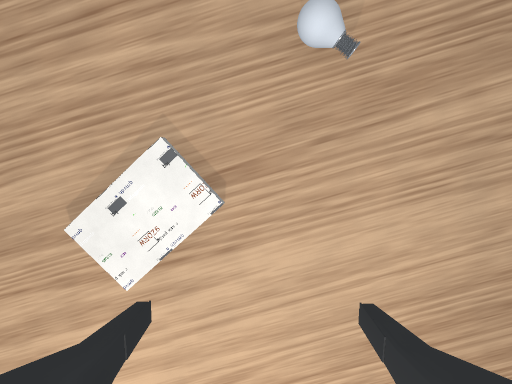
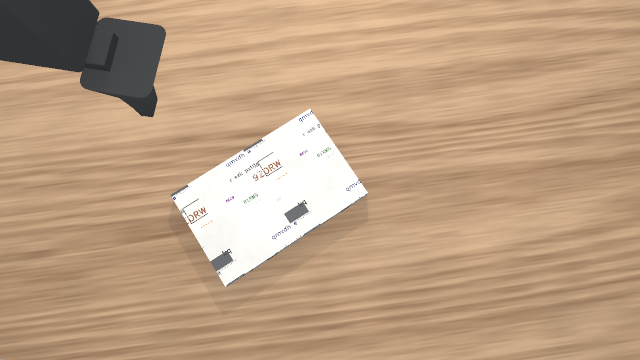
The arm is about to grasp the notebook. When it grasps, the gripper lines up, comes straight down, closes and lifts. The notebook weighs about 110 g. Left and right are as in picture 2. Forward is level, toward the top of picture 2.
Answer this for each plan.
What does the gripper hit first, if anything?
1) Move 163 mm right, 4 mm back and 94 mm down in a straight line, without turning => Nothing
